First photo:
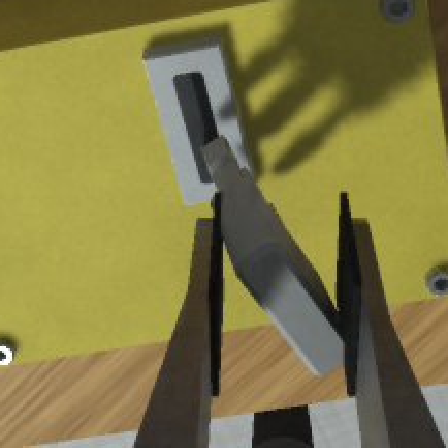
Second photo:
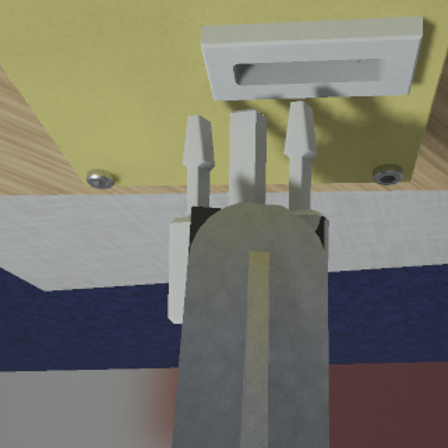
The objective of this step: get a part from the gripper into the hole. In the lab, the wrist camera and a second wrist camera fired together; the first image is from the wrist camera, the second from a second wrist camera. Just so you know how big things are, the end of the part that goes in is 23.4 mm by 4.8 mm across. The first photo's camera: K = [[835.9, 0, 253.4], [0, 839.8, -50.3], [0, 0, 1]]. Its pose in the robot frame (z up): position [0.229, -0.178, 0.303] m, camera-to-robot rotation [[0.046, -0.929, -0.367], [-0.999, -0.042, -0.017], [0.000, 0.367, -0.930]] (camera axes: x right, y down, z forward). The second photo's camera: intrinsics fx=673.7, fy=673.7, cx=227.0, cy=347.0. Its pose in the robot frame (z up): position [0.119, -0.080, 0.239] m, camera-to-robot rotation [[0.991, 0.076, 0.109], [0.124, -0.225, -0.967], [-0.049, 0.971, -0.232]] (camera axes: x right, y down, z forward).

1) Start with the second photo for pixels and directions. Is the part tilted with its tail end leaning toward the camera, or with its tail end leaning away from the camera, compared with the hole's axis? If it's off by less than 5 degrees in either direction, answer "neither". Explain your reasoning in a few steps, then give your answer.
If it were straight, the part would be seen about 57° from end-on
It's seen about 73° from end-on
Its tail end leans 73 - 57 = 16° away from the camera, so its tip points toward the camera
Answer: Away
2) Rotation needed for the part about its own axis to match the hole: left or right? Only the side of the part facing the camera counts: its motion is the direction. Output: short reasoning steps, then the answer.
Across its tip, its midline runs from [193, 120] to [308, 105]
Matched to the hole, that would run from [187, 114] to [311, 111]
So it's rolled about 18° left
Answer: Right
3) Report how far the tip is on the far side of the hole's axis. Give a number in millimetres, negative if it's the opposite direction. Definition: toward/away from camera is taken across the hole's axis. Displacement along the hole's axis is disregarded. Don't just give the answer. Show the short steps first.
The second photo: tip at [248, 112], hole at [309, 72]
The first photo: tip at [240, 180], hole at [201, 129]
Let g be the gap along the axis, d the offset away from the second photo's camera, and s the offset to the right in the second photo
s ≈ -9.7 mm
In the second photo it looks 6.1 mm out along the axis: 0.81 g + 0.58 d + 0.03 s = 6.1
In the first photo it looks 8.1 mm across the axis (right is positive): 0.97 d - 0.24 s = 8.1
Solving: g = 3.6 mm, d = 6.0 mm
Answer: +6.0
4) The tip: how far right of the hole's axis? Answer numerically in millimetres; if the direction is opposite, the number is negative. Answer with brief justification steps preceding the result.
Tip at [248, 112], hole at [309, 72]
Gap along the axis ≈ 3.6 mm
Pushed straight in, it lands at [249, 94]
Its miss has a component of 59.0 px left
Scale that way ≈ 6.07 px/mm
Offset = 59.0 / 6.07 = 9.7 mm
Answer: -9.7
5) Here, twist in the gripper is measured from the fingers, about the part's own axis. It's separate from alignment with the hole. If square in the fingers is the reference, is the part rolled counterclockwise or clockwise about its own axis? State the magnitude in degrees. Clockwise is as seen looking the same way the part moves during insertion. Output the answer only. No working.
Counterclockwise, 30 degrees
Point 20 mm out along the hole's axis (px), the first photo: [194, 198]
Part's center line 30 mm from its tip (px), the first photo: [287, 289]
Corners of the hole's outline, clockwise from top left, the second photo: [232, 64], [388, 58], [385, 80], [236, 85]
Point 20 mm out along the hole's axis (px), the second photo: [306, 186]
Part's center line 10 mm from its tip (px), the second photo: [247, 172]
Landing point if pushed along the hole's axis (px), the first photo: [240, 168]
